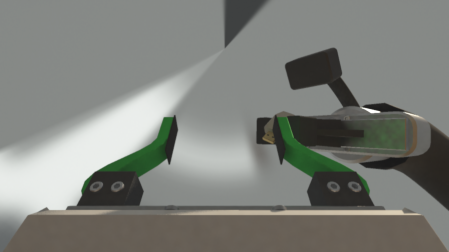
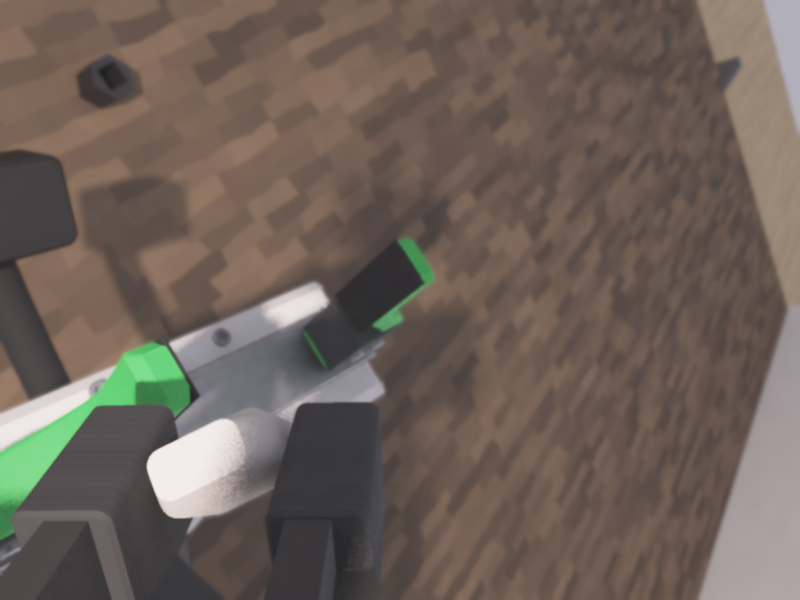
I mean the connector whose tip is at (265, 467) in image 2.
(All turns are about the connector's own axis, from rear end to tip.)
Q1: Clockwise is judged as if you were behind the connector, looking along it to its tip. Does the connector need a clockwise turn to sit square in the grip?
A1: Yes

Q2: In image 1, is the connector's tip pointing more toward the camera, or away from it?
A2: Toward

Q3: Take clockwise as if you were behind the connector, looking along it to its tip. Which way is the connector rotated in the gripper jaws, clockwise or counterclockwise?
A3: Counterclockwise

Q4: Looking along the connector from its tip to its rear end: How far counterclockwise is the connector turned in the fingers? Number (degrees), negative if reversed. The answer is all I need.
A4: -25

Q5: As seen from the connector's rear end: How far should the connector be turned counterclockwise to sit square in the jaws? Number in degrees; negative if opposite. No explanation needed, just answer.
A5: -25
